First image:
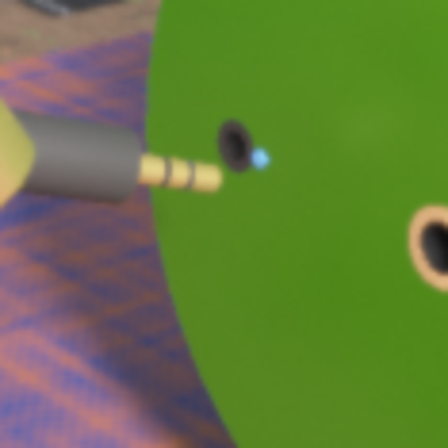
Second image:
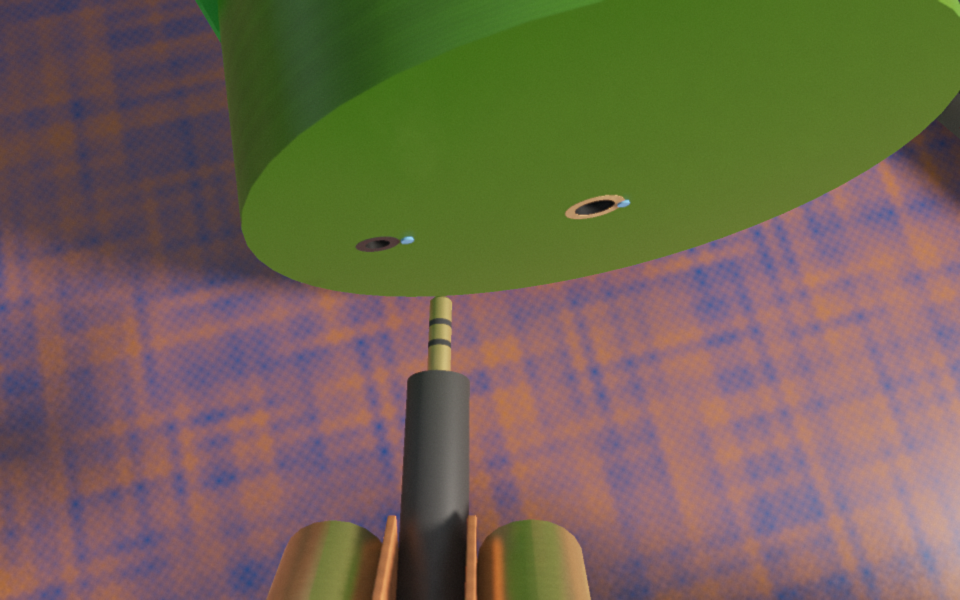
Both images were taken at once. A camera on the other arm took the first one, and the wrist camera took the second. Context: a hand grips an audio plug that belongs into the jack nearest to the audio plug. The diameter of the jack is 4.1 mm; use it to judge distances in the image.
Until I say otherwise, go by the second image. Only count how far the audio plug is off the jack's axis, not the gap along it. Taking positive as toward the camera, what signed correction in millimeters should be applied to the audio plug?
-1.2 mm
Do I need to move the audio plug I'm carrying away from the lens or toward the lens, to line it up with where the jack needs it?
I need to move it away from the lens.
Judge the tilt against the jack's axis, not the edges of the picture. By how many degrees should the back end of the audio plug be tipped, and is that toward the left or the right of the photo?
11°, toward the right.
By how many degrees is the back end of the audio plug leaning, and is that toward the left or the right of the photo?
11°, toward the left.
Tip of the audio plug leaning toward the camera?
No
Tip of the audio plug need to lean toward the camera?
Yes
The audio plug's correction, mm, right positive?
-8.6 mm
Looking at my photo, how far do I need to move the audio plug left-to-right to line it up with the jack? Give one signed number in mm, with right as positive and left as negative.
-8.6 mm
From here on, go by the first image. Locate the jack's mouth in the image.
[235, 146]
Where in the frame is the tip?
[215, 179]
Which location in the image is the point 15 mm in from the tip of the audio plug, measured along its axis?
[113, 164]
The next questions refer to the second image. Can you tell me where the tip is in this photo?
[440, 299]
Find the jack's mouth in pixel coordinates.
[377, 244]
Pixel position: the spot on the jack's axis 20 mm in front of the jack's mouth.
[396, 364]
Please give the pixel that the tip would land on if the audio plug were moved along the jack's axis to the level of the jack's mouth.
[429, 233]
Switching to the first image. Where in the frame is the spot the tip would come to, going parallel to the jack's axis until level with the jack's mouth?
[280, 161]
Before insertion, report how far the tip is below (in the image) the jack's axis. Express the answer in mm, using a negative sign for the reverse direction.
3.4
